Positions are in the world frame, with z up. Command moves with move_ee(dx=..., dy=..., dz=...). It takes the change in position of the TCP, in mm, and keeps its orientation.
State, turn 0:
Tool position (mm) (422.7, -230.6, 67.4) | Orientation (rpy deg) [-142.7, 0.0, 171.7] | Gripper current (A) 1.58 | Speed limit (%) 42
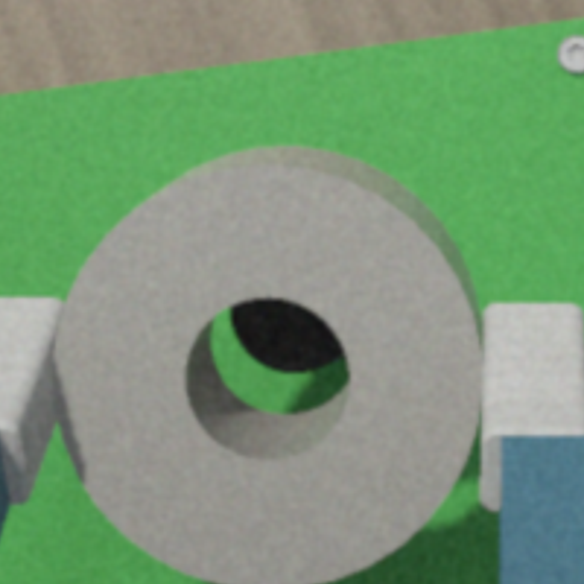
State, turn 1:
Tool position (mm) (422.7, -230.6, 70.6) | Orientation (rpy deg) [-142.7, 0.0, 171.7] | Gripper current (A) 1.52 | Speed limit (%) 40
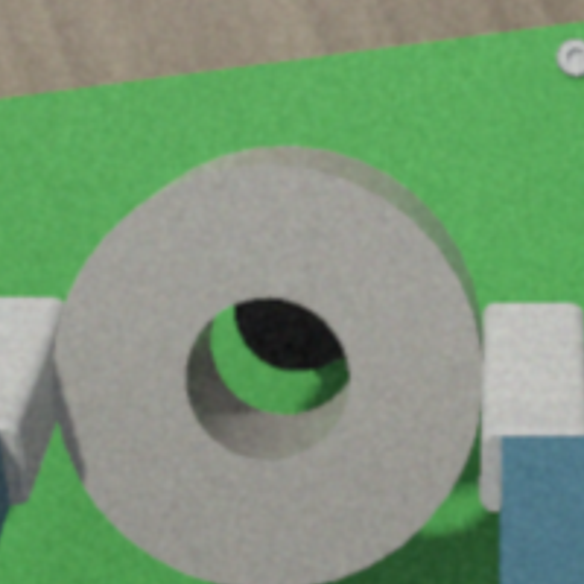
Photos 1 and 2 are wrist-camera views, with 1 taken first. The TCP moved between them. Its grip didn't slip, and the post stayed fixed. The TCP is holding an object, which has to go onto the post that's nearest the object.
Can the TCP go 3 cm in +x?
move_ee(dx=30.0, dy=0.0, dz=0.0)
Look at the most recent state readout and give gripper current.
1.52 A
